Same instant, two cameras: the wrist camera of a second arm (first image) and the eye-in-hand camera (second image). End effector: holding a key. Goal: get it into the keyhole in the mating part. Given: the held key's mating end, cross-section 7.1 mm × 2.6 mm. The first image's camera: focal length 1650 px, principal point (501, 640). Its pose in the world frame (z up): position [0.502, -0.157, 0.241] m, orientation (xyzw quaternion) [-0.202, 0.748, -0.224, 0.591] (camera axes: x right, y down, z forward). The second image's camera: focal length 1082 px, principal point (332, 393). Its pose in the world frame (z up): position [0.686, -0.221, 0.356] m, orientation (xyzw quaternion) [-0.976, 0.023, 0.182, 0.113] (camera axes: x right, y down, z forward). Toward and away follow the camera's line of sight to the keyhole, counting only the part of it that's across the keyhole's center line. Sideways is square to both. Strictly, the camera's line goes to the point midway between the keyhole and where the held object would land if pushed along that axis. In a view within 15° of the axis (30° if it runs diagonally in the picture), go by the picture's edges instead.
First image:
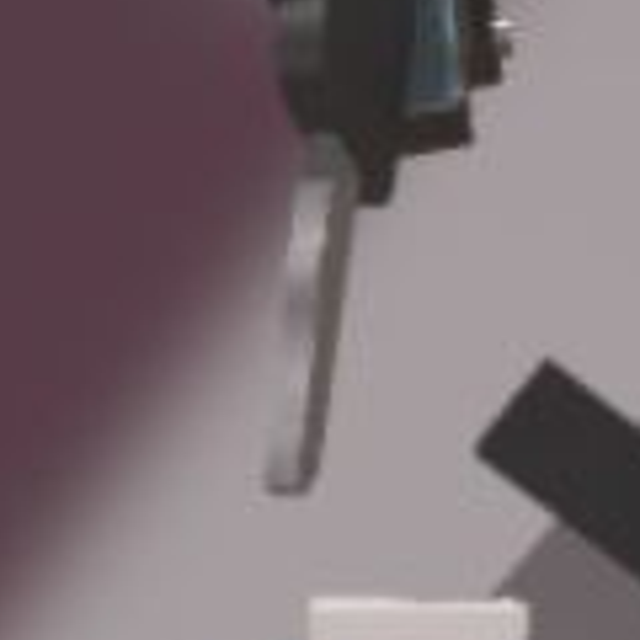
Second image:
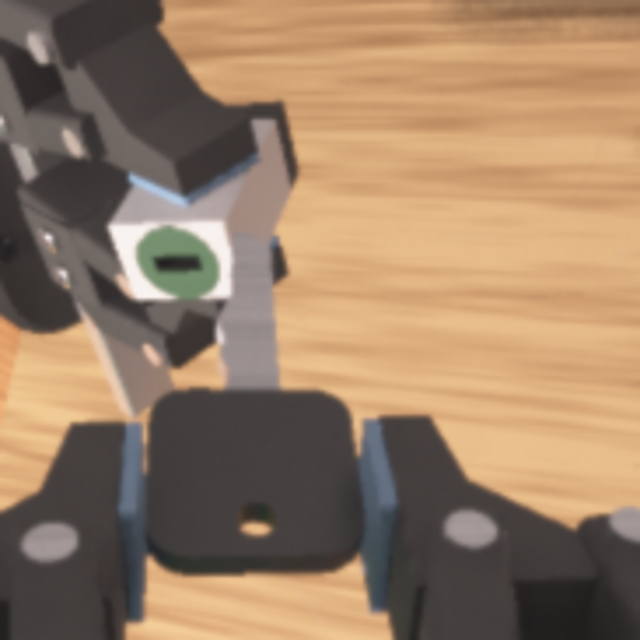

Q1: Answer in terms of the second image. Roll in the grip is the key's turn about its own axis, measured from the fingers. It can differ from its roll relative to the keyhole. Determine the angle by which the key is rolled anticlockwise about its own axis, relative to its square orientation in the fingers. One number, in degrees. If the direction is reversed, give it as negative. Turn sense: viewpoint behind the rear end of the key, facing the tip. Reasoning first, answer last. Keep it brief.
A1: Across its tip, its midline runs from (233, 239) to (249, 240)
Square in the fingers, that would run from (233, 240) to (249, 240)
So it's rolled about 2° clockwise
=> -2

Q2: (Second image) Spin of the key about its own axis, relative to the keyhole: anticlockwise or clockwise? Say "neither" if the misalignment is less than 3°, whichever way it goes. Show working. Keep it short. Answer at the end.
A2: Across its tip, its midline runs from (233, 239) to (249, 240)
Matched to the keyhole, that would run from (233, 241) to (249, 238)
So it's rolled about 17° clockwise
=> Clockwise

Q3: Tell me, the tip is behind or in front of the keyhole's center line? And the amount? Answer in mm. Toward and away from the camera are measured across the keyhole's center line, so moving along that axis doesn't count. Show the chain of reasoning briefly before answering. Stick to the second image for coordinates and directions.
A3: The second image: tip at (241, 240), keyhole at (177, 263)
The first image: tip at (284, 491), keyhole at (412, 599)
Let g be the gap along the axis, d the offset away from the second image's camera, and s the offset to the right in the second image
s ≈ 6.4 mm
In the second image it looks -6.6 mm out along the axis: 0.66 g + 0.75 d - 0.02 s = -6.6
In the first image it looks 8.0 mm out along the axis: 1.0 g - 0.01 d + 0.01 s = 8.0
Solving: g = 7.8 mm, d = -15.5 mm
=> In front, 15.5 mm

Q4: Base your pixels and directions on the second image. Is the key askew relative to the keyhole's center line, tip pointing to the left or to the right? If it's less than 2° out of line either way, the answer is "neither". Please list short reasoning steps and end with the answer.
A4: Tip at (241, 240)
50 mm back along its center line: (257, 559)
If it were straight, that would be at (107, 530)
The difference has a component of 146.6 px to the right
At about 9.98 px/mm, that's 146.6 / 9.98 = 14.7 mm
Its rear end leans asin(14.7 / 50) = 17° that way, so its tip points to the left
=> Left

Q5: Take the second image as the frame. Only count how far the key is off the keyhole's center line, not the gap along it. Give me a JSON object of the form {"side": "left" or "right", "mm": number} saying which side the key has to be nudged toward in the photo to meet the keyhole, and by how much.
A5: {"side": "left", "mm": 6.4}

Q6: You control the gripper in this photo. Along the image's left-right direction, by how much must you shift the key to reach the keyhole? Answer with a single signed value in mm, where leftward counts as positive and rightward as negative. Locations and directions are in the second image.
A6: +6.4 mm
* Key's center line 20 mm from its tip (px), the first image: (320, 249)
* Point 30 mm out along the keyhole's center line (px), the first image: (415, 145)
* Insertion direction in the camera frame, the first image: [-0.01, 1.00, 0.04]
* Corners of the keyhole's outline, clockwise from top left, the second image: (151, 255), (198, 254), (204, 271), (157, 272)
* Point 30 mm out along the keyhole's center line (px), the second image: (105, 404)
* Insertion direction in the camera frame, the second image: [0.21, -0.67, 0.71]
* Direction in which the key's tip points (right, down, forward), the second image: [-0.09, -0.74, 0.67]
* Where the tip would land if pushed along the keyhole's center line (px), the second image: (256, 207)
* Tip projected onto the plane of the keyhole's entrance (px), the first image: (284, 596)

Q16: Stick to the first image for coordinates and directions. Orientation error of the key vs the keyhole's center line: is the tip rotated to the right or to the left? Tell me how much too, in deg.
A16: Left, 7°
